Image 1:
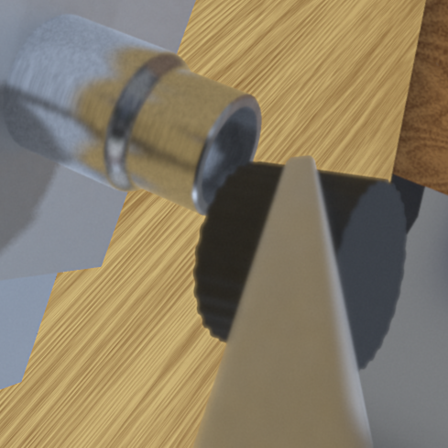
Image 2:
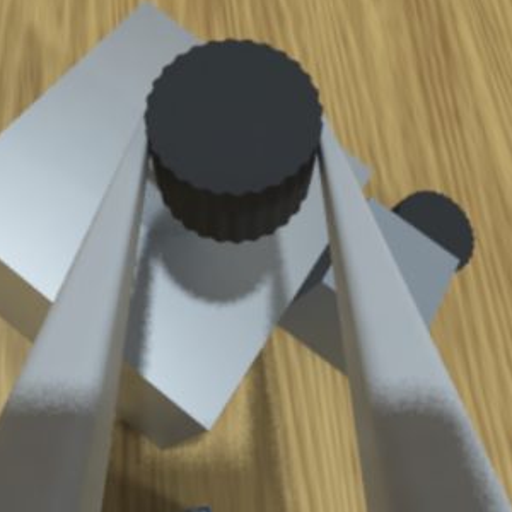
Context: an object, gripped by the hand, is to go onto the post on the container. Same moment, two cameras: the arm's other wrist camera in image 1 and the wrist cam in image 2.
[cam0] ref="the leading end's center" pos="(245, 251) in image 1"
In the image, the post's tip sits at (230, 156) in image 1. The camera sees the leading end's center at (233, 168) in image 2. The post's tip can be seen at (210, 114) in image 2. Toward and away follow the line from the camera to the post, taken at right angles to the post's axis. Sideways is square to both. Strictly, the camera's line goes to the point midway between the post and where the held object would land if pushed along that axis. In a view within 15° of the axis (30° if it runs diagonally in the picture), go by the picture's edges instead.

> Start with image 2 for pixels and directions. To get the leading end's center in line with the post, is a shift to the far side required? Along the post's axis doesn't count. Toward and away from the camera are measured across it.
yes

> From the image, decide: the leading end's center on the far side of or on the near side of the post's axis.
near side

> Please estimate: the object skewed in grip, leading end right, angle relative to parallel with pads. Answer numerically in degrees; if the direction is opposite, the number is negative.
0

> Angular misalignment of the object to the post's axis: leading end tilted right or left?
right

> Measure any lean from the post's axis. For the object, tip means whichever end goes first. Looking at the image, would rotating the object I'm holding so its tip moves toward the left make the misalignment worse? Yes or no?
No
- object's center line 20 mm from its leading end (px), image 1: (349, 272)
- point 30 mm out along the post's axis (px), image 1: (367, 213)
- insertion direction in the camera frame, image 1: [-0.89, -0.37, 0.28]
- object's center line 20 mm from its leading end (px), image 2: (233, 122)
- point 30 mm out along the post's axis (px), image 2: (245, 47)
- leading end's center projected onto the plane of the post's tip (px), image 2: (214, 196)
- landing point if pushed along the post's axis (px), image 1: (171, 218)

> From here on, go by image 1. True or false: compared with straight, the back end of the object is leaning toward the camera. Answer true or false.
true

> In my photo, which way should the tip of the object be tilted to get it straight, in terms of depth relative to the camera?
Toward the camera
